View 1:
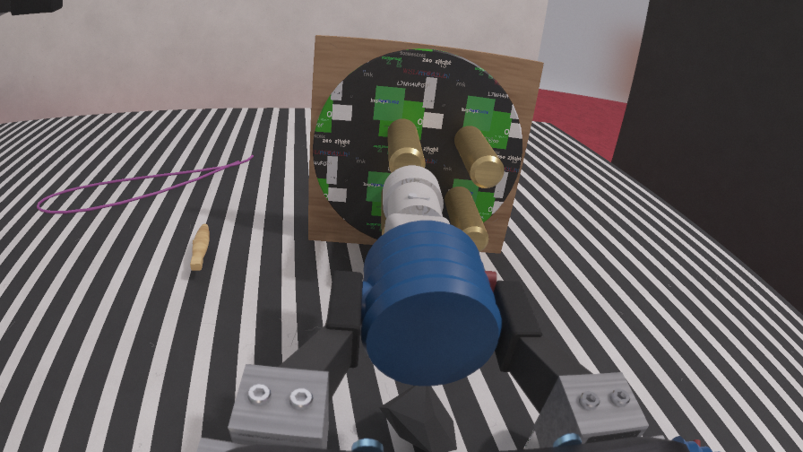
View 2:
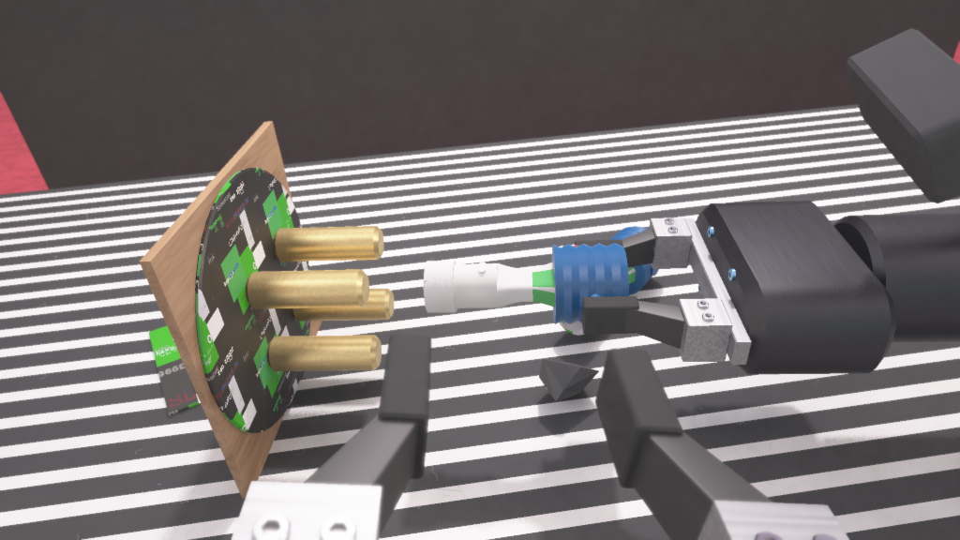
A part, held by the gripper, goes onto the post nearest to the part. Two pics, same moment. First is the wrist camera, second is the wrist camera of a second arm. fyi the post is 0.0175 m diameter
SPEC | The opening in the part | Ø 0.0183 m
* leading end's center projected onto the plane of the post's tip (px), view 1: (407, 166)
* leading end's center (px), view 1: (411, 191)
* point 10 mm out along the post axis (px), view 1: (408, 174)
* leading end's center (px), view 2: (427, 286)
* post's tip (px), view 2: (365, 288)
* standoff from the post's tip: 2.9 cm

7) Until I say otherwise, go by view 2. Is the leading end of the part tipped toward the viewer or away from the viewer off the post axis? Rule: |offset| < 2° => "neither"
neither
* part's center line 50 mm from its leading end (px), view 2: (536, 284)
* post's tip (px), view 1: (407, 166)
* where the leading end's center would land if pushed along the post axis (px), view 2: (365, 288)
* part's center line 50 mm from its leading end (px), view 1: (421, 258)
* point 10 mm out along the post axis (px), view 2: (387, 287)
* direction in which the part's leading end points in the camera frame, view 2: [-1.00, 0.02, 0.07]
